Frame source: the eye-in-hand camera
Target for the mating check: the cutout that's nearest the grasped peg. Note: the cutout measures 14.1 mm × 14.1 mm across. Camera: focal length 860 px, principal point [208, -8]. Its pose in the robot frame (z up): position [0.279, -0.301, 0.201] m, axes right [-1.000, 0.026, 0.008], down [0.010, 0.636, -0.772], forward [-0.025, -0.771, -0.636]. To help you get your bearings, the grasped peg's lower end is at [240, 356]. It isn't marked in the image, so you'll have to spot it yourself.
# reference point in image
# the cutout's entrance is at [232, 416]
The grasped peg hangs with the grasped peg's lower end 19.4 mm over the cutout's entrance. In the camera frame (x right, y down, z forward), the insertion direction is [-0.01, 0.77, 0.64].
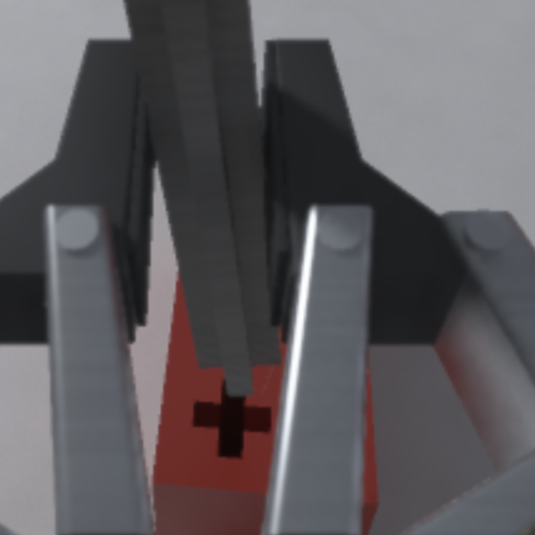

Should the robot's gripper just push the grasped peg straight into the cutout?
No. Tilt the grasped peg's top 6° right, pivoting on its tip. Roll it 5° clockwise, as seen from its top. Move the grasped peg 0.7 mm left and 1.2 mm closer to the camera. Then push it straight in.

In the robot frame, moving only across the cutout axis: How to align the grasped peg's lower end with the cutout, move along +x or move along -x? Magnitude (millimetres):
+x, 0.9 mm

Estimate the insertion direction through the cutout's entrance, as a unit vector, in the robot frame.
[0.00, 0.00, -1.00]

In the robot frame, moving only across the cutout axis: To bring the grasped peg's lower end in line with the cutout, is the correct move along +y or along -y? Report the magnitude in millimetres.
+y, 1.2 mm

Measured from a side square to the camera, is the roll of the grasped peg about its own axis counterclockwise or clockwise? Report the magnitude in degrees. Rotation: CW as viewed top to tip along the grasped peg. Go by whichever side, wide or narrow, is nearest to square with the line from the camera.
Clockwise, 6°

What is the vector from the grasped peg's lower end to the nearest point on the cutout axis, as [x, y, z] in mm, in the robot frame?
[0.9, 1.2, 0.0]

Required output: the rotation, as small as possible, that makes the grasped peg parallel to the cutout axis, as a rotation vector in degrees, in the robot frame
[-1, -6, 0]
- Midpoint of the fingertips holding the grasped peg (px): [208, 82]
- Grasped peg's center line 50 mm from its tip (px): [211, 156]
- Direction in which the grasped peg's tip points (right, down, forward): [0.10, 0.78, 0.62]
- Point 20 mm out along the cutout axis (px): [235, 361]
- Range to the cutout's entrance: 17.2 cm
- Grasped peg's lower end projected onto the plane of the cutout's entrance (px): [236, 410]
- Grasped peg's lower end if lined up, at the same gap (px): [235, 363]
